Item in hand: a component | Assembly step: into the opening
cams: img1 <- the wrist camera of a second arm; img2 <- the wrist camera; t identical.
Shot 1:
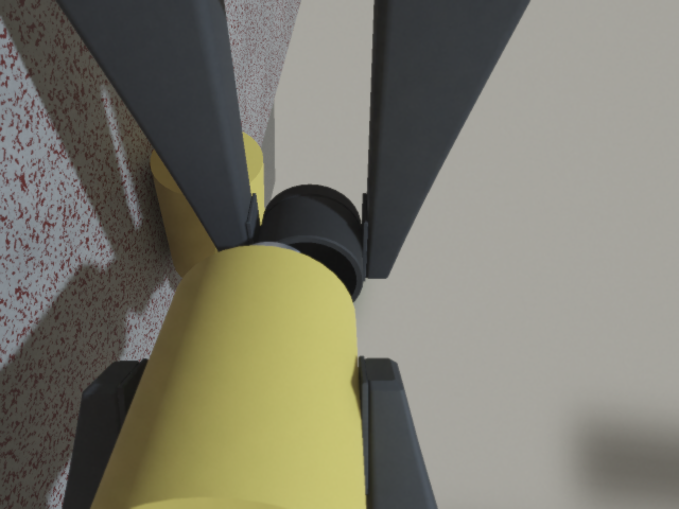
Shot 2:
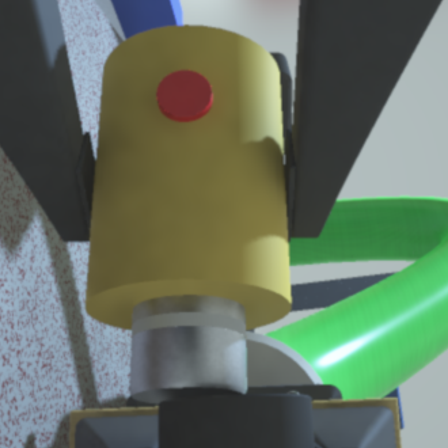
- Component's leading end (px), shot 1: (271, 277)
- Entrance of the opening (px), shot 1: (307, 281)
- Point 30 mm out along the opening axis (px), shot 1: (300, 379)
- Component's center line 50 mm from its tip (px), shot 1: (243, 456)
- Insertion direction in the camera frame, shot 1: [0.00, -0.62, 0.78]
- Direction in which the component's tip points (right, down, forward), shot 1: [-0.02, -0.56, 0.83]
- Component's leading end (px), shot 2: (188, 396)
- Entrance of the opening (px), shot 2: (235, 399)
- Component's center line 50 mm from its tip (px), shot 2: (191, 157)
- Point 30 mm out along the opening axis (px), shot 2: (230, 241)
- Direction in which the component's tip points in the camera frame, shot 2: [0.02, 0.91, -0.41]
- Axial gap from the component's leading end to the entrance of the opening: 1.0 mm
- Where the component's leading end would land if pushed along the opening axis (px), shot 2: (188, 402)
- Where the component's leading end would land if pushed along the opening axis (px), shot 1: (272, 274)
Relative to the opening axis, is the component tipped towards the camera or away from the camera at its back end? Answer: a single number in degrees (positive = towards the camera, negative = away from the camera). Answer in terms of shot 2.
-5
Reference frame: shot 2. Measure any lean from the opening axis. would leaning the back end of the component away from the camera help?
no
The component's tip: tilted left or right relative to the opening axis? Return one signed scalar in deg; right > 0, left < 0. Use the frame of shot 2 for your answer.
-1
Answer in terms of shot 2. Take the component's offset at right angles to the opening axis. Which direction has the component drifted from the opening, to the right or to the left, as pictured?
It has drifted to the left.
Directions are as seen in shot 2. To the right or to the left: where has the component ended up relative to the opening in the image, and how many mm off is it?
To the left, 8.5 mm
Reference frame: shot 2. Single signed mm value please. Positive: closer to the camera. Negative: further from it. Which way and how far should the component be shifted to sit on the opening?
2.4
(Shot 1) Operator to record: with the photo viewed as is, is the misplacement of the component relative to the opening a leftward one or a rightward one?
Leftward
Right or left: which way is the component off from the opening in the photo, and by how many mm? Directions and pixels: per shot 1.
Left, 8.8 mm
